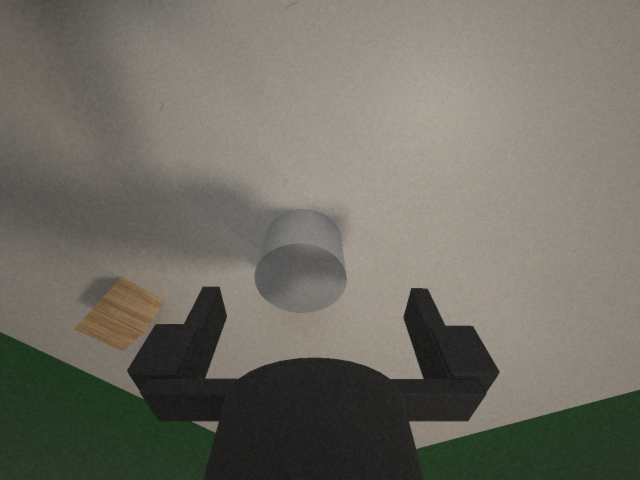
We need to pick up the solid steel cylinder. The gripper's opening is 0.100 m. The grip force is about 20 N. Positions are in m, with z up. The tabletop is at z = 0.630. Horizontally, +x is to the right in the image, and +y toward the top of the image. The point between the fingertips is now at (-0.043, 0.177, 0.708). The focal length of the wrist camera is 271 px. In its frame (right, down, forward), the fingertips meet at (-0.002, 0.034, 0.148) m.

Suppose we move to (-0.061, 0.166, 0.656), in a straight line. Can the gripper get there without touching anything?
Yes.

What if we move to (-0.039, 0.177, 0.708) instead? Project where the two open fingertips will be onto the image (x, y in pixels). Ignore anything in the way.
(230, 302) and (413, 303)

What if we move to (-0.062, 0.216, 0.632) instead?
(216, 182) and (359, 184)
